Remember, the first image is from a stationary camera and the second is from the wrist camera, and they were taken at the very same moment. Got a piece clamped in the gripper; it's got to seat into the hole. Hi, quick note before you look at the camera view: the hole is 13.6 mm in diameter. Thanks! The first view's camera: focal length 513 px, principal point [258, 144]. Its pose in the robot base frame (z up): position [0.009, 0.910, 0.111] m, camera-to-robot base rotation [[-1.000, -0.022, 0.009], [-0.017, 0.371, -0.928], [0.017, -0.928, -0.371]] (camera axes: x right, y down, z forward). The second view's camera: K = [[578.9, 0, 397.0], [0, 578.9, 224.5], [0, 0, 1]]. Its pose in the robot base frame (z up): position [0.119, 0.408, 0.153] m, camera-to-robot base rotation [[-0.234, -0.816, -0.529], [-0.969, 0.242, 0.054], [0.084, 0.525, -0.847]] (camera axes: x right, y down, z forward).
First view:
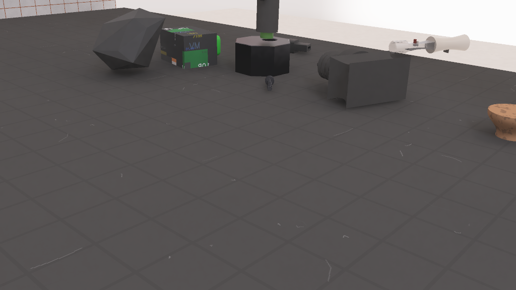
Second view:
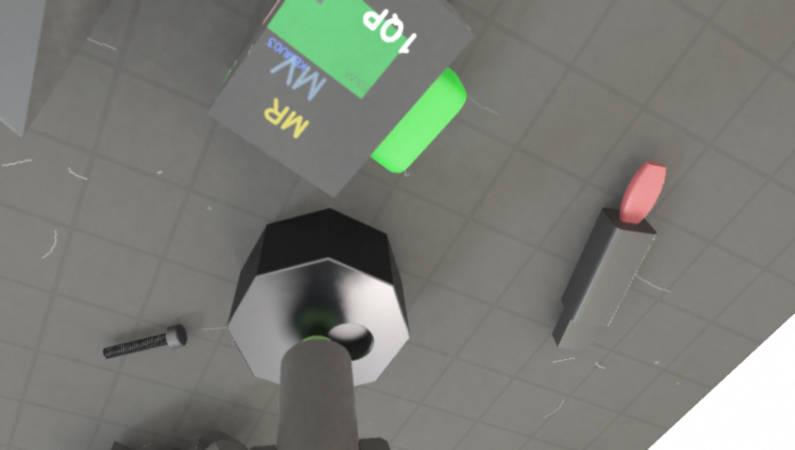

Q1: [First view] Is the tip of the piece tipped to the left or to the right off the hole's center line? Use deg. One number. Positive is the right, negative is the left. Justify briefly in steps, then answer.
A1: Tip at [266, 37]
30 mm back along its center line: [268, 3]
If it were straight, that would be at [267, 3]
The difference has a component of 0.6 px to the right
At about 1.14 px/mm, that's 0.6 / 1.14 = 0.5 mm
Its back end leans asin(0.5 / 30) = 1° that way, so its tip points to the left
So: -1
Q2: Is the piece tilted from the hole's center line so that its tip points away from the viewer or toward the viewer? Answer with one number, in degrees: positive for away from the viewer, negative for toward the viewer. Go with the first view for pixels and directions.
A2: -3
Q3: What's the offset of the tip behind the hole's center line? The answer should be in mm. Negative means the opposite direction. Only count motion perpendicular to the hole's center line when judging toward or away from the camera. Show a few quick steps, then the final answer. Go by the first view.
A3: The first view: tip at [266, 37], hole at [269, 39]
The second view: tip at [316, 350], hole at [348, 342]
Let g be the gap along the axis, d the offset away from the first view's camera, and s the offset to the right in the first view
s ≈ -2.6 mm
In the first view it looks 1.4 mm out along the axis: 0.98 g + 0.18 d = 1.4
In the second view it looks -9.3 mm across the axis (right is positive): 0.97 d + 0.26 s = -9.3
Solving: g = 3.1 mm, d = -8.9 mm
So: -8.9
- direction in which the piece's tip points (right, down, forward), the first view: [-0.03, 0.94, 0.33]
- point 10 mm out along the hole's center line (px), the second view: [349, 367]
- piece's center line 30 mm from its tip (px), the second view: [317, 438]
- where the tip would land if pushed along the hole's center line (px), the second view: [316, 343]
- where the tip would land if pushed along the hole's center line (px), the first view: [266, 41]
